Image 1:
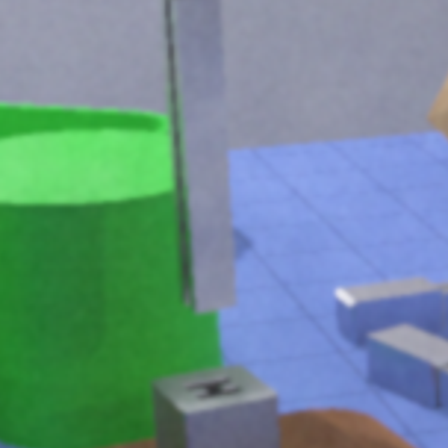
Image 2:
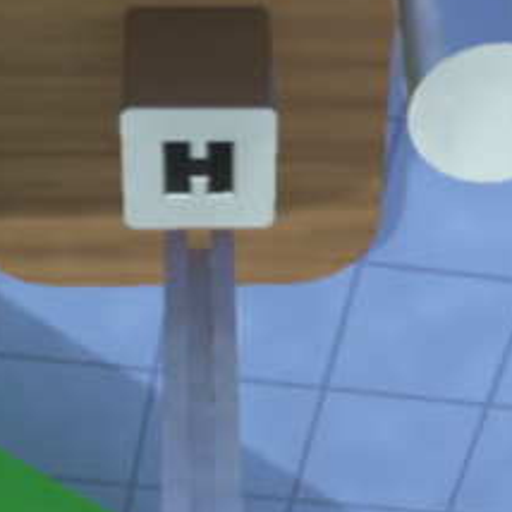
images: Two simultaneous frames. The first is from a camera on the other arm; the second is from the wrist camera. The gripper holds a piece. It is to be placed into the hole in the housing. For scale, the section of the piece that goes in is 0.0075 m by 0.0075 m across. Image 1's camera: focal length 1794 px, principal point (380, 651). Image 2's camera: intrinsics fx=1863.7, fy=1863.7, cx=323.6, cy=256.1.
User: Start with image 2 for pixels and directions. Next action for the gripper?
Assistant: It's lined up and straight, so push it straight in.
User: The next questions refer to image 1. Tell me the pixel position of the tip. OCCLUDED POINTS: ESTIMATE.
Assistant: (208, 303)
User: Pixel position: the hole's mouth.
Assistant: (213, 387)
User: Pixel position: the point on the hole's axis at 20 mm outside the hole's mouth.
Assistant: (206, 277)
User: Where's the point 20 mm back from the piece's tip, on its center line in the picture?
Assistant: (201, 188)
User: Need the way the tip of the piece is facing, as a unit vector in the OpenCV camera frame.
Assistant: [0.01, 0.87, 0.49]
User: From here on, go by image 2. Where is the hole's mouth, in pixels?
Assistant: (199, 169)
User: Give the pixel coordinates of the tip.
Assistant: (199, 255)
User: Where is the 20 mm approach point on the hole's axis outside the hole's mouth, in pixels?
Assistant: (200, 284)
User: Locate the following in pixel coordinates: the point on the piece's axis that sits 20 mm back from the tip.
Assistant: (200, 384)
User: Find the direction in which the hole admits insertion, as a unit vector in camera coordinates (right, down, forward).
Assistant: [-0.06, -0.66, 0.75]
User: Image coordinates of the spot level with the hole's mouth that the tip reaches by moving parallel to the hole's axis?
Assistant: (198, 169)
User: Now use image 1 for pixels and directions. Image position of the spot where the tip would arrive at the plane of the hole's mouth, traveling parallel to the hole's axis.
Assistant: (213, 387)
